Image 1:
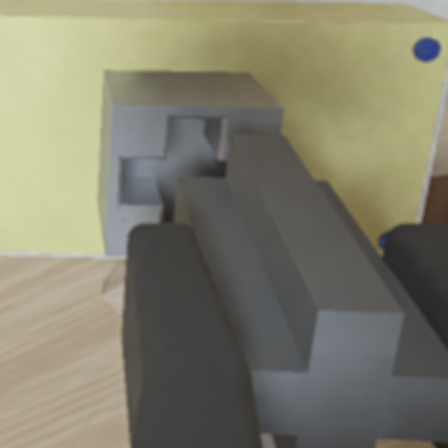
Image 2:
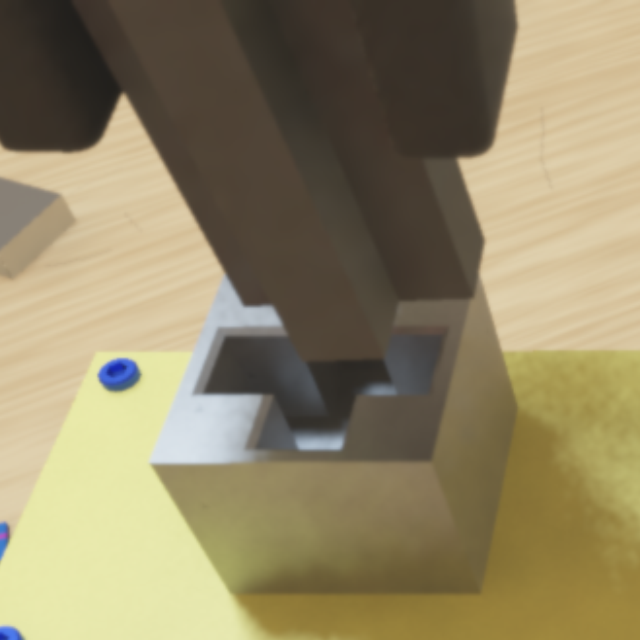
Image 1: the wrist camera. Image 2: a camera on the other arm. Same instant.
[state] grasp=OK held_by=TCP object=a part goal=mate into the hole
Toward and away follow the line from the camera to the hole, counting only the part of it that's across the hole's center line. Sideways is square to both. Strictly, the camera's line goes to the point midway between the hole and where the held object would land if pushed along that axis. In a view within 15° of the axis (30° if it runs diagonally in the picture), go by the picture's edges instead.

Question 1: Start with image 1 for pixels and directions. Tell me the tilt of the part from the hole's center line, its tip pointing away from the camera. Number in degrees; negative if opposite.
-1
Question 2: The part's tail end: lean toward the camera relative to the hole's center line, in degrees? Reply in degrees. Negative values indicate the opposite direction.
-1
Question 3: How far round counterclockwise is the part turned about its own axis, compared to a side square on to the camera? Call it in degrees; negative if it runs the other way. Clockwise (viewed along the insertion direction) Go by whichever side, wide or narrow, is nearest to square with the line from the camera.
-27
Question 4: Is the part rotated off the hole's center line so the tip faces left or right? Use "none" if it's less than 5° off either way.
none
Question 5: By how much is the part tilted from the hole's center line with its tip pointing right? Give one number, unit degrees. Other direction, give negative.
3
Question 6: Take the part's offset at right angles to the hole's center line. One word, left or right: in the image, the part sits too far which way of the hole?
right
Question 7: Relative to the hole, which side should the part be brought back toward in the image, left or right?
Left
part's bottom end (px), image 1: [249, 201]
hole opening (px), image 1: [191, 185]
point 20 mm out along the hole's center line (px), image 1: [213, 234]
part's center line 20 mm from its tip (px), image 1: [277, 263]
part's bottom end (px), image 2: [366, 273]
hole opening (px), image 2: [322, 359]
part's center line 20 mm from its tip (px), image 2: [301, 127]
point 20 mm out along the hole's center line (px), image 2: [264, 225]
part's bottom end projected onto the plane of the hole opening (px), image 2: [393, 347]
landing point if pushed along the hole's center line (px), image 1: [234, 176]
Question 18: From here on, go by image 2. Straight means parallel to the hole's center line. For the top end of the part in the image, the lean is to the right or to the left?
left
